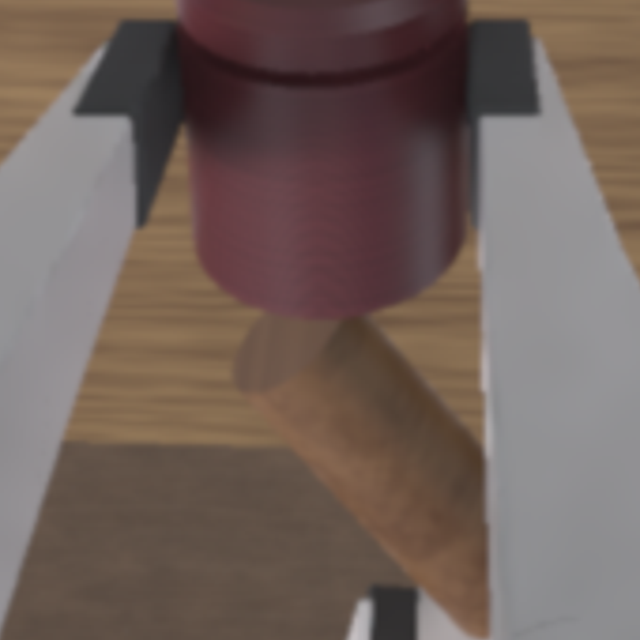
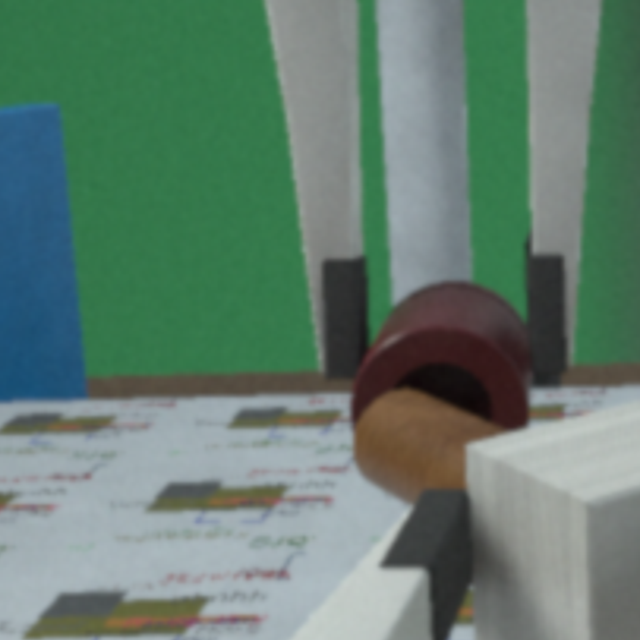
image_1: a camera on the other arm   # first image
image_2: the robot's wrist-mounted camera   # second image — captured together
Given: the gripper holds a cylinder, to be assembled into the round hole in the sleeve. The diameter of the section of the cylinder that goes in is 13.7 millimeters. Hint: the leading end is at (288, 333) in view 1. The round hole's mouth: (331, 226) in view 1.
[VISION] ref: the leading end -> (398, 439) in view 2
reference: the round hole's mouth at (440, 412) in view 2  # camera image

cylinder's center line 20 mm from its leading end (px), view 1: (407, 466)
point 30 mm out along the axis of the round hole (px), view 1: (339, 469)
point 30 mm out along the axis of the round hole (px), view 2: (418, 491)
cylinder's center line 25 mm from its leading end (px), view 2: (498, 489)
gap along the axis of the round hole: 12 mm
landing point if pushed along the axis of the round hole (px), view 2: (408, 410)
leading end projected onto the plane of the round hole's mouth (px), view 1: (283, 229)

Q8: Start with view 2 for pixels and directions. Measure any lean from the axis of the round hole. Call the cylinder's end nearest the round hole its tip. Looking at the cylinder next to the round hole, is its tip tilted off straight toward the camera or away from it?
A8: Its tip is tilted off away from the camera.

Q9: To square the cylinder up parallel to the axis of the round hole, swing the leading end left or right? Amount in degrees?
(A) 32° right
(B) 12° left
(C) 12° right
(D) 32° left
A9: A

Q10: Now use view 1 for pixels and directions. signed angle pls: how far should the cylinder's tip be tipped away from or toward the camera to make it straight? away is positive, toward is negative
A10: -6°

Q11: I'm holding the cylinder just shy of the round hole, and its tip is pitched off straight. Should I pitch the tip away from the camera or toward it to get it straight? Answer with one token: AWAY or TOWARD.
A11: TOWARD
